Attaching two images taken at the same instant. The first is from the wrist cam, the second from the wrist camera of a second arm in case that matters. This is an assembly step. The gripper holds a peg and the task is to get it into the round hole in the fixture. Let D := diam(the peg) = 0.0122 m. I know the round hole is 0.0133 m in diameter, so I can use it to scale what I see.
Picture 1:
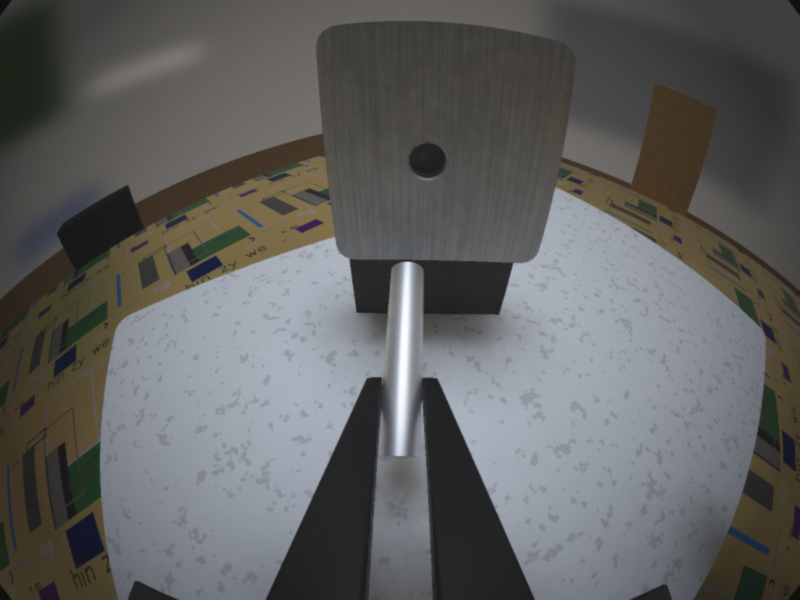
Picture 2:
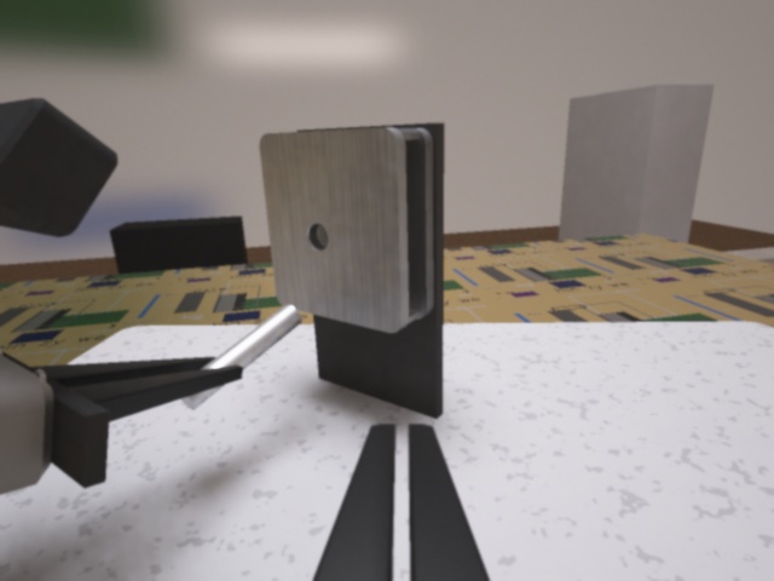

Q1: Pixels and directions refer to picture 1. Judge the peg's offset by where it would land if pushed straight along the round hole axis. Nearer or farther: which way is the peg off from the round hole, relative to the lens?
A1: Farther
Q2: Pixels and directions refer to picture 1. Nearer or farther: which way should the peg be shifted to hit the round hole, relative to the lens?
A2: Nearer
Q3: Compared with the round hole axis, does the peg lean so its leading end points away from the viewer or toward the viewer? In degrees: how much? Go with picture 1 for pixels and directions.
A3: Toward, 17°
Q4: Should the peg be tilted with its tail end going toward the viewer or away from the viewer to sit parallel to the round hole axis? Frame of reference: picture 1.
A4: Toward
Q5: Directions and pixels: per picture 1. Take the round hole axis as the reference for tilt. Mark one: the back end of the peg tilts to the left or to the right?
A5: left
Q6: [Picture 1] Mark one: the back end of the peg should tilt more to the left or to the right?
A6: right
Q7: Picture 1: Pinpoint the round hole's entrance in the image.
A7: (427, 161)
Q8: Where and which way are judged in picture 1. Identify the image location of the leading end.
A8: (407, 271)
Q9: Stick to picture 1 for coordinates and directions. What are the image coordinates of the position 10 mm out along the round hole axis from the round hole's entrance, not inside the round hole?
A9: (429, 169)
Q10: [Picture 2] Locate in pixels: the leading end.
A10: (293, 314)
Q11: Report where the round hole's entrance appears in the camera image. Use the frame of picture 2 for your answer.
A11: (317, 237)
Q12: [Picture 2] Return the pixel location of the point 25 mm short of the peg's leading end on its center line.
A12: (256, 343)
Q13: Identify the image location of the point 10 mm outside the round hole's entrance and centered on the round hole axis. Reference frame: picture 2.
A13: (302, 240)
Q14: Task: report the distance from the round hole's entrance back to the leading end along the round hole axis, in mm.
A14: 15.0 mm
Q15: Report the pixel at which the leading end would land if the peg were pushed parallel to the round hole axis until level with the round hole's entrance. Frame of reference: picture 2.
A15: (313, 306)
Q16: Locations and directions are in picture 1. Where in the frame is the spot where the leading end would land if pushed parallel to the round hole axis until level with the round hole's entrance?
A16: (407, 250)
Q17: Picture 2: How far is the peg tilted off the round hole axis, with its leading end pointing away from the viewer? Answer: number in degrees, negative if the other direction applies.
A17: -7
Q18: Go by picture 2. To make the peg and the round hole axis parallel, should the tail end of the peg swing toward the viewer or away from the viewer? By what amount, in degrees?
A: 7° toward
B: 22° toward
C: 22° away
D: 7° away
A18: A
